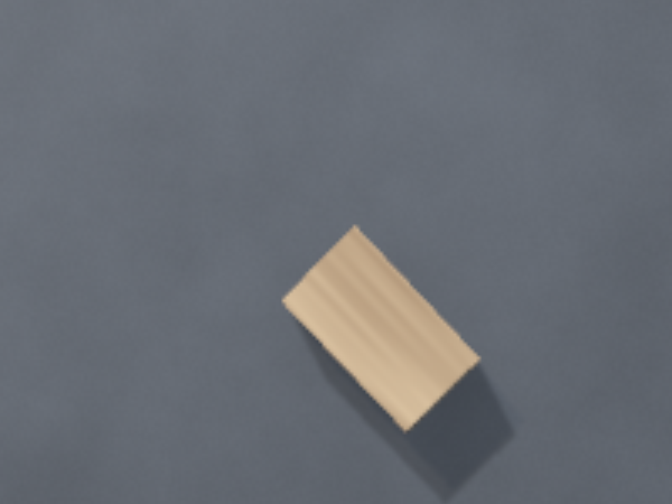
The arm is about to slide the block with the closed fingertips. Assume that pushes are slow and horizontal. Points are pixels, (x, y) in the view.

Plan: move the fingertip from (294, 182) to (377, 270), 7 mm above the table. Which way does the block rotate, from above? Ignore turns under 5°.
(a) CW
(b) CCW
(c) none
a
